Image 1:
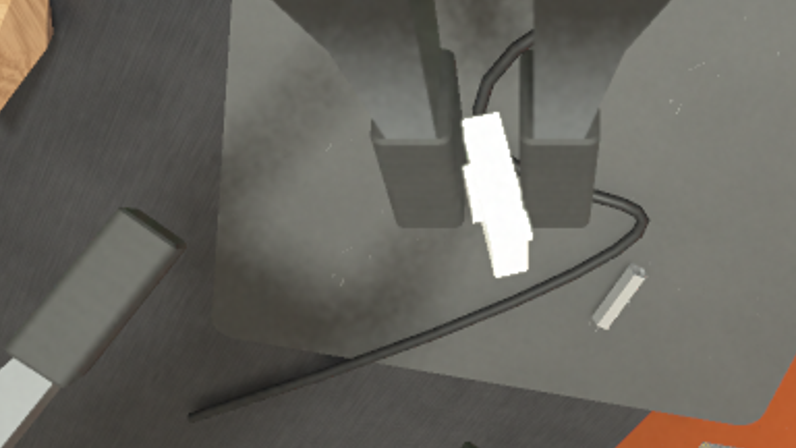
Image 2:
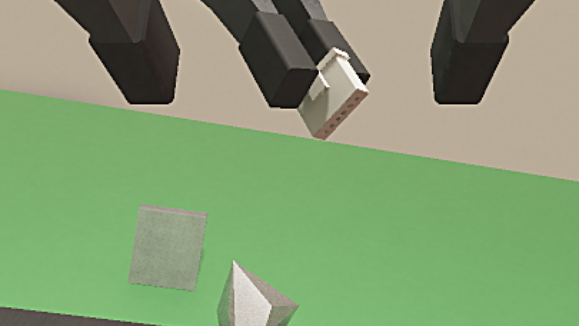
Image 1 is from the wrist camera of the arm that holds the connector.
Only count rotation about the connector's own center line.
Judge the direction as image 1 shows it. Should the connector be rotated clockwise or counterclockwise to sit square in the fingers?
clockwise
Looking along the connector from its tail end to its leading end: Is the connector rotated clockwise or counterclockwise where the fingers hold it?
counterclockwise
